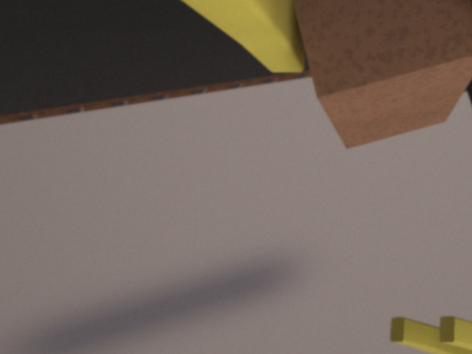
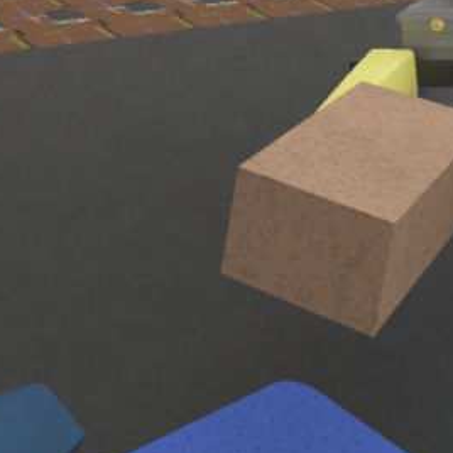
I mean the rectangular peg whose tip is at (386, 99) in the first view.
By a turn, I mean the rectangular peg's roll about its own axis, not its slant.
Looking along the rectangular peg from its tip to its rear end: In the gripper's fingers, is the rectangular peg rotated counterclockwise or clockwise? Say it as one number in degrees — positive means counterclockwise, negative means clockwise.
-16

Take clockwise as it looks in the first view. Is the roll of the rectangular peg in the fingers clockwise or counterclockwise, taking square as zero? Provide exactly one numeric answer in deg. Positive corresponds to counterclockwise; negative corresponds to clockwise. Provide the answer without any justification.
16

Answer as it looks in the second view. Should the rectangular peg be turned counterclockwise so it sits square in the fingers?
Yes
